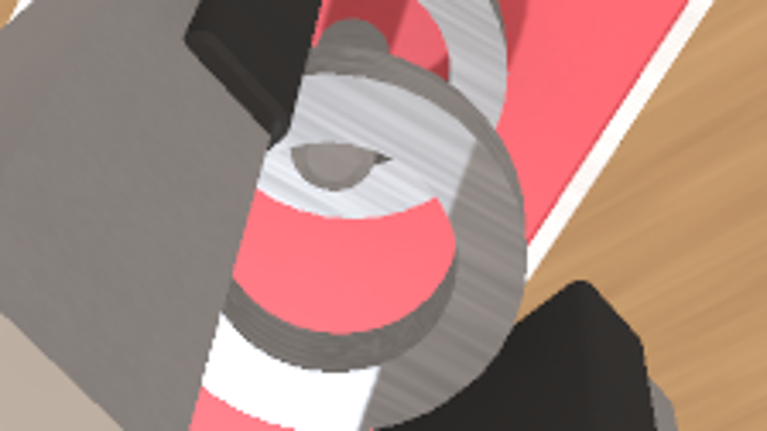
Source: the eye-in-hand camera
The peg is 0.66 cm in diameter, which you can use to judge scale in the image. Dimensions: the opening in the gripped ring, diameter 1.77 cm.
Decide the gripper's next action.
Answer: It's lined up and straight, so slide it straight on.
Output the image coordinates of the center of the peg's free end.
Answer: [332, 157]
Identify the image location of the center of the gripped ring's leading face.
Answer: [337, 224]
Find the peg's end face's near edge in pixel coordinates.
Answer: [336, 134]
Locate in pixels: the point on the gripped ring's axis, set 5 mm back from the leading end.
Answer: [332, 252]
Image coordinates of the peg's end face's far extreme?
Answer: [327, 181]
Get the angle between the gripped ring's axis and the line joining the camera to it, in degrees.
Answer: 23°
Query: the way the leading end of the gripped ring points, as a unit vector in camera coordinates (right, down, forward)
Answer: [0.00, -0.42, 0.91]
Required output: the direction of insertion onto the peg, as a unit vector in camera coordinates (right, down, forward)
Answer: [0.00, -0.41, 0.91]
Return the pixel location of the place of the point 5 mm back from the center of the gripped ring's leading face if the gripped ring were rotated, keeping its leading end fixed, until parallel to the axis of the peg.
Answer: [332, 252]
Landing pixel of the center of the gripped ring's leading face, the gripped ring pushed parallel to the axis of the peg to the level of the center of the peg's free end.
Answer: [346, 174]
